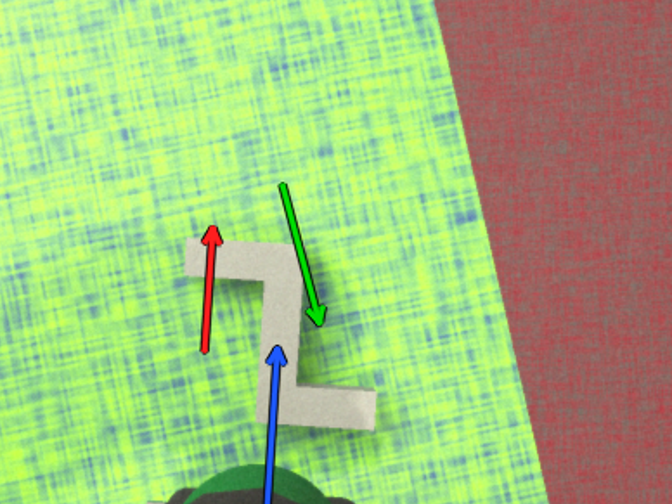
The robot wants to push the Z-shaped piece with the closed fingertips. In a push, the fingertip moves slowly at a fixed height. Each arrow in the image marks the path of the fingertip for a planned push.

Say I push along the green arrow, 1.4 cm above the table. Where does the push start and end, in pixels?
From (282, 185) to (319, 322)

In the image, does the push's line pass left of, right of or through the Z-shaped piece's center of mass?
Right of it

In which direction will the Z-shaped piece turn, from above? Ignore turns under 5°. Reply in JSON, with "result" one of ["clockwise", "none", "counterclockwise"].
{"result": "clockwise"}
